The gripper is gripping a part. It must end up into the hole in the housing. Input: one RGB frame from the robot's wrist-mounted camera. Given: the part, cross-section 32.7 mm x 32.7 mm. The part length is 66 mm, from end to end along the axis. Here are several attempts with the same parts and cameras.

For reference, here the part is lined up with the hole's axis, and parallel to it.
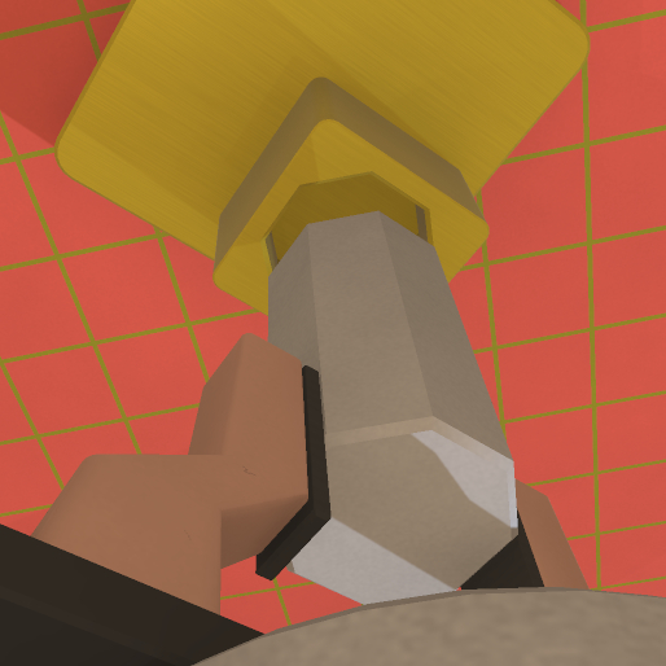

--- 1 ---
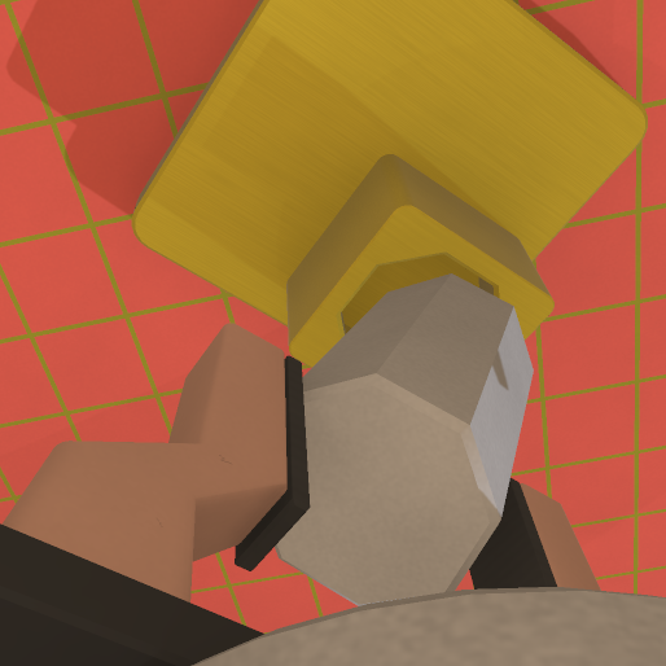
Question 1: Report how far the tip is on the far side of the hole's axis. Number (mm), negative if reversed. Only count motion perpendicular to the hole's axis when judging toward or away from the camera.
-3.2
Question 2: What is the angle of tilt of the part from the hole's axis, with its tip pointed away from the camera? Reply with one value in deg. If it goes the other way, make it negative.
21.1
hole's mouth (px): (420, 328)

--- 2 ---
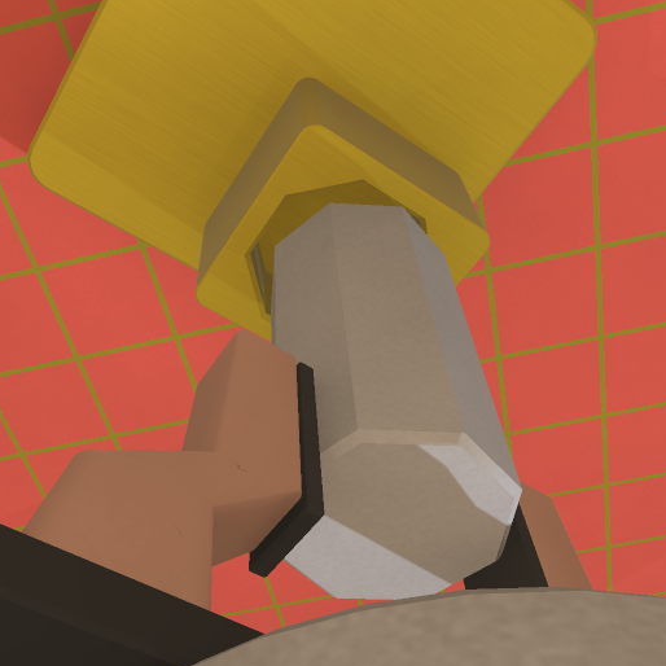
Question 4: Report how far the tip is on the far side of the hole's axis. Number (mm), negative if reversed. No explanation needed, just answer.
0.8
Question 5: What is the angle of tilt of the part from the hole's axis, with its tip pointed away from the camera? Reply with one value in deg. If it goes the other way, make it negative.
-2.3
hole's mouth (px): (340, 269)
